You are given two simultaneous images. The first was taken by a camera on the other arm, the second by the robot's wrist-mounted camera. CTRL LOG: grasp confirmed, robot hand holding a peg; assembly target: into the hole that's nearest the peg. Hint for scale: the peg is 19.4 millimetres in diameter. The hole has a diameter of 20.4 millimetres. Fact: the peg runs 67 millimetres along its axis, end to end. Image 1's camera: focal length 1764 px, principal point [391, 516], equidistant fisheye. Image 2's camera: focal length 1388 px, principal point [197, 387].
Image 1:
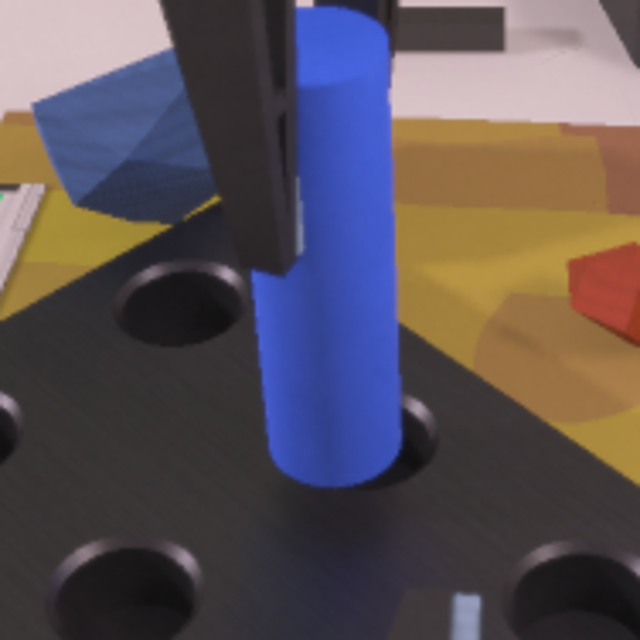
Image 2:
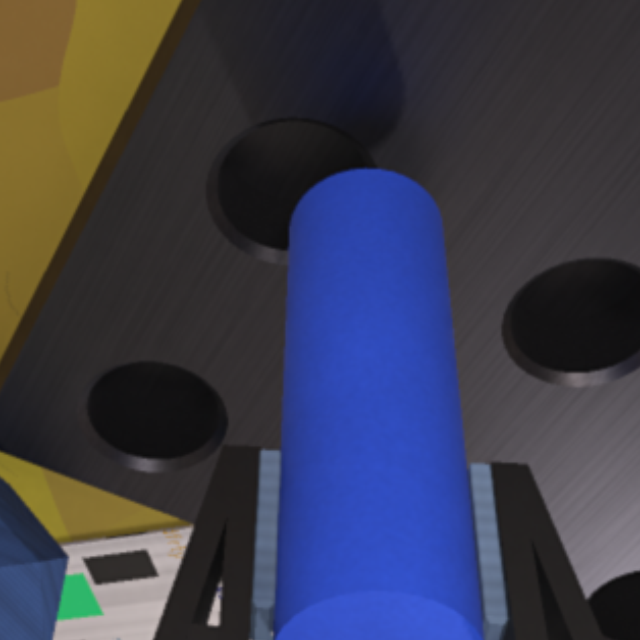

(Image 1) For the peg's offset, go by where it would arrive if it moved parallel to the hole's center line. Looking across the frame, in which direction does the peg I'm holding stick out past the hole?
To the left.
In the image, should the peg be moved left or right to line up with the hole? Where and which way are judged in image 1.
Right
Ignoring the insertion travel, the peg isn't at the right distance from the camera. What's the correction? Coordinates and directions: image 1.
Move it farther from the camera.
